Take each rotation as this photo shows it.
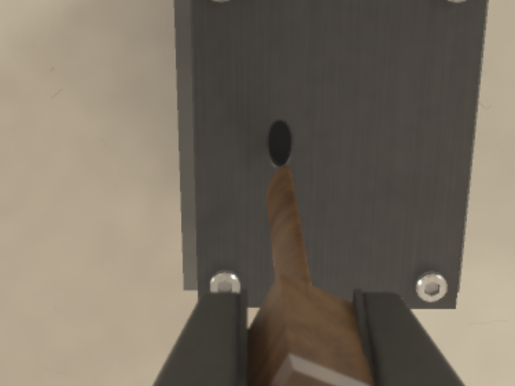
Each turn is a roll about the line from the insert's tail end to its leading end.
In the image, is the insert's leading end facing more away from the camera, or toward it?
Away
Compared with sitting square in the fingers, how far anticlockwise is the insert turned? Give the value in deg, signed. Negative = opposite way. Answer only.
-25.9
